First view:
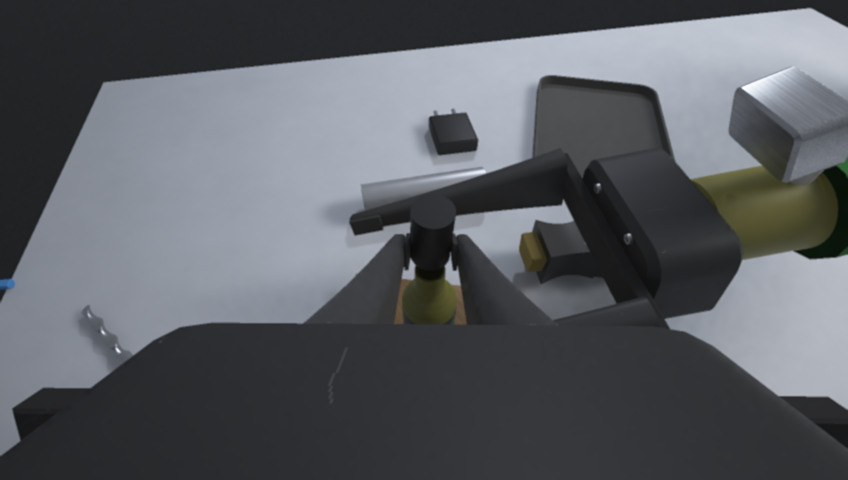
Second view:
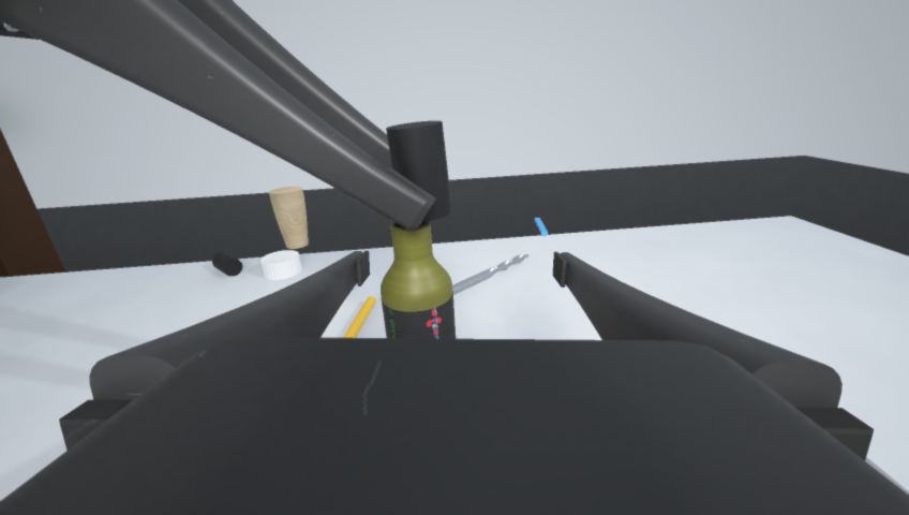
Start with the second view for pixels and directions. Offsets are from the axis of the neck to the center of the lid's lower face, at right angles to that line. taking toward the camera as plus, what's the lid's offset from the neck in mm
+1.5 mm
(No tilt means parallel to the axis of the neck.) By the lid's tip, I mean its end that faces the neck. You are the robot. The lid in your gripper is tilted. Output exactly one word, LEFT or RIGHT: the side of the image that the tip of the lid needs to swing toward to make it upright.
LEFT
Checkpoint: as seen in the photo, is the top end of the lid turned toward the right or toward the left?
left
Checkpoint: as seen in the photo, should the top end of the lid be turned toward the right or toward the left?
right
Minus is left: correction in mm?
-5.7 mm
